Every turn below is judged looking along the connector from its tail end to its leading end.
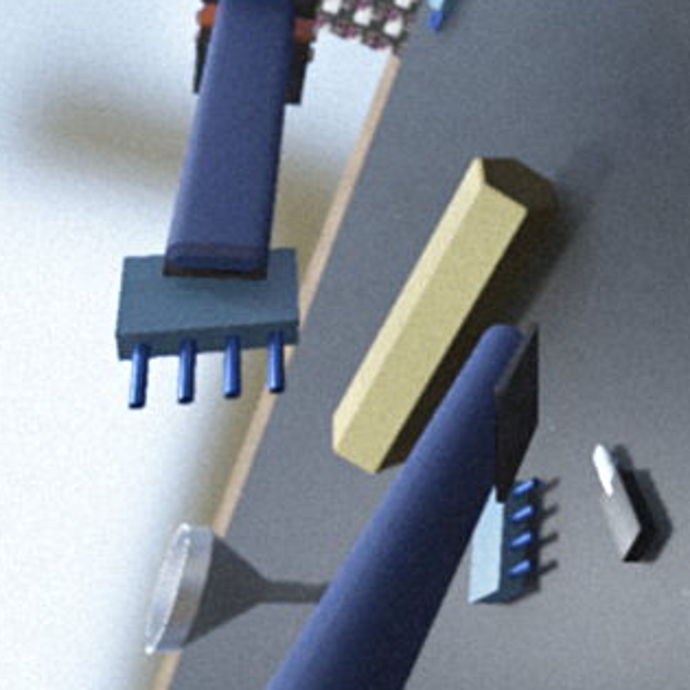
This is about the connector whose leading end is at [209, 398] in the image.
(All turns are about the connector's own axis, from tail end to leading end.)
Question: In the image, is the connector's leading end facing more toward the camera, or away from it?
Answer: Toward
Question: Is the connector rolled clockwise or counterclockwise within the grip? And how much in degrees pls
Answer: Clockwise, 4°
